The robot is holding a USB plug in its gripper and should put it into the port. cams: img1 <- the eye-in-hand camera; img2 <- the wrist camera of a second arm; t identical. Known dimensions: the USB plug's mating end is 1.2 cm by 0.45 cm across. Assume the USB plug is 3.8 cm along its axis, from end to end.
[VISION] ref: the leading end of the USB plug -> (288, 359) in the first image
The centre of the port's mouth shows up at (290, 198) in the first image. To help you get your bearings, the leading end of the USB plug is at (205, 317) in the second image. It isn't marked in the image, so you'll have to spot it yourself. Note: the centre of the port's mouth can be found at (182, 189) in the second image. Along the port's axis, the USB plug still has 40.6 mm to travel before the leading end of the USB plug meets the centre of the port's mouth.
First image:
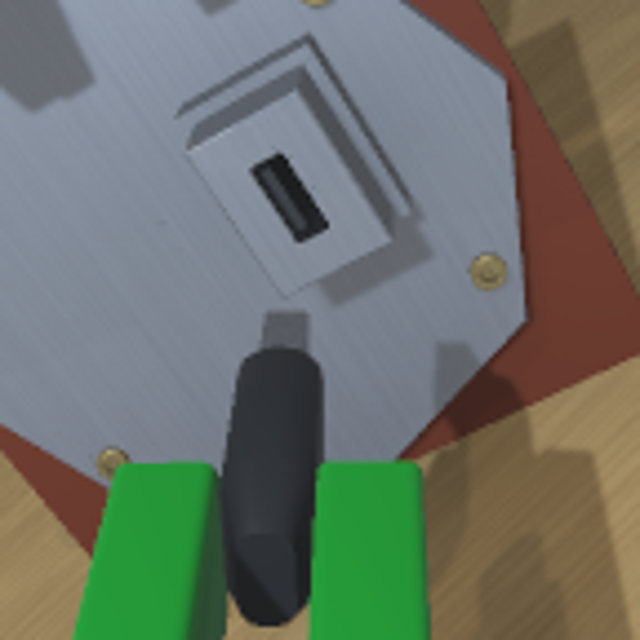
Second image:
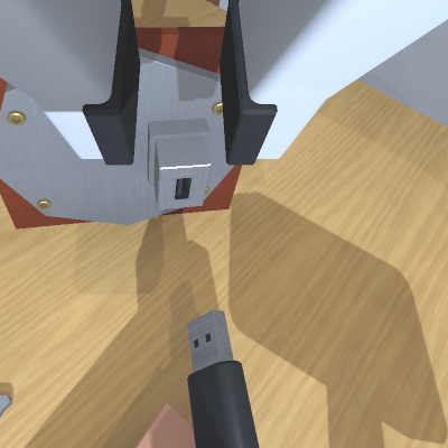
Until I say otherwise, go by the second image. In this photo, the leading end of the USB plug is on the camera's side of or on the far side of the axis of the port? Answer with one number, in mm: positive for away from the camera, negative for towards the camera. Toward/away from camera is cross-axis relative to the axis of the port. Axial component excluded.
3

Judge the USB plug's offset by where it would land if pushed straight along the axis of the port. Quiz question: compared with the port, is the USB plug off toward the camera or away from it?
Away from it

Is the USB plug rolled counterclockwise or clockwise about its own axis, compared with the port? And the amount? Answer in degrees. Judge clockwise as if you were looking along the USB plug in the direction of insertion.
clockwise, 30°
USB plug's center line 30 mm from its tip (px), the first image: (271, 525)
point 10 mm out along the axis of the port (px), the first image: (285, 226)
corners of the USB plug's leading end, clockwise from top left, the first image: (264, 310), (308, 309), (311, 407), (269, 407)
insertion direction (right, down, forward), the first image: [0.00, -0.61, 0.79]
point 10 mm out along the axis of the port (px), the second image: (187, 214)
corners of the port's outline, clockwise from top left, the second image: (176, 178), (191, 177), (188, 198), (174, 199)
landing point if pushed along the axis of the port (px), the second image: (182, 194)
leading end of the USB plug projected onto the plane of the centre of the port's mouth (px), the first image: (304, 217)

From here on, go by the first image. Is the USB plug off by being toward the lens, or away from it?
Away from the lens, 3 mm.
